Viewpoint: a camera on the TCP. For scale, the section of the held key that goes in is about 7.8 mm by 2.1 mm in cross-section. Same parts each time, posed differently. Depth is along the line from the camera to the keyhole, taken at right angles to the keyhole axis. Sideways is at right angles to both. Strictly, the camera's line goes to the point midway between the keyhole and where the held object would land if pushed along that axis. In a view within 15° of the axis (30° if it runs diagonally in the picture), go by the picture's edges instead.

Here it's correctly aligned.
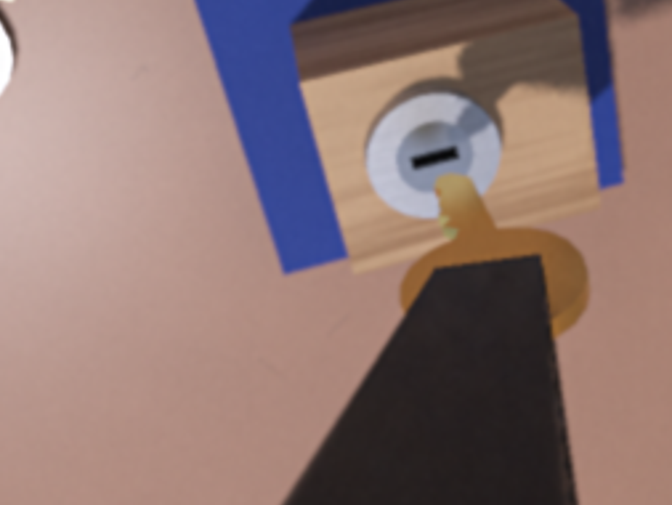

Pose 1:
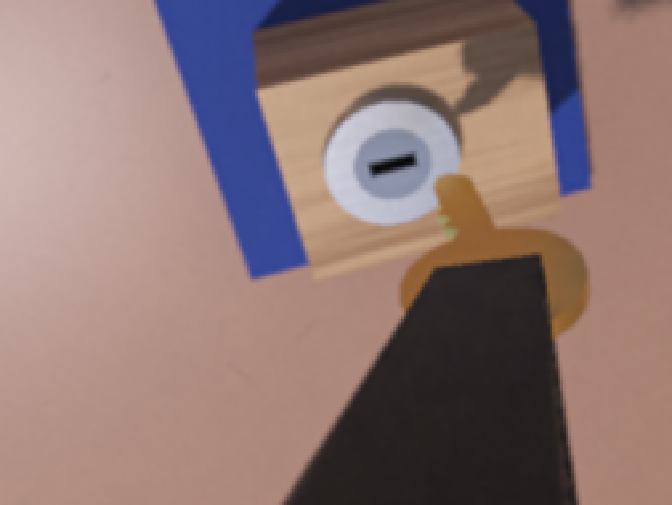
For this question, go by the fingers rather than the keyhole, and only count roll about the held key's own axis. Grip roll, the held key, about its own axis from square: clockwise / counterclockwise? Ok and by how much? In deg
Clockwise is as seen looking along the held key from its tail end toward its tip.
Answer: 0°
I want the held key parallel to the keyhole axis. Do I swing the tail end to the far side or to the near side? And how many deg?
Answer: 0°
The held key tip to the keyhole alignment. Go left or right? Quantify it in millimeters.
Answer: 7.1 mm left
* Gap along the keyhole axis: 10.8 mm

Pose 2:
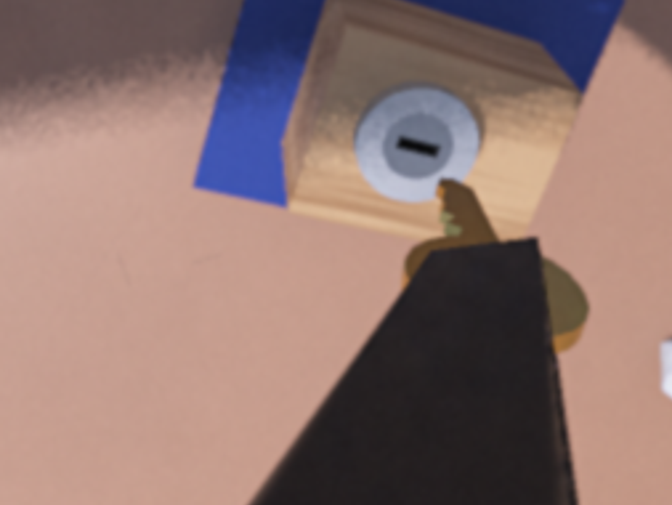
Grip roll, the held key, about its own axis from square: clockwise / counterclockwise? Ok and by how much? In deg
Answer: 24° clockwise
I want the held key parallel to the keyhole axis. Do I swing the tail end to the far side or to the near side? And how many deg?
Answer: 0°
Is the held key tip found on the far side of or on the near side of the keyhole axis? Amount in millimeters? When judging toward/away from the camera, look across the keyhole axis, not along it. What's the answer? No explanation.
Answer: 3.9 mm to the near side
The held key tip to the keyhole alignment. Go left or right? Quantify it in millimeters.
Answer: 2.1 mm left
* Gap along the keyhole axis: 24.3 mm
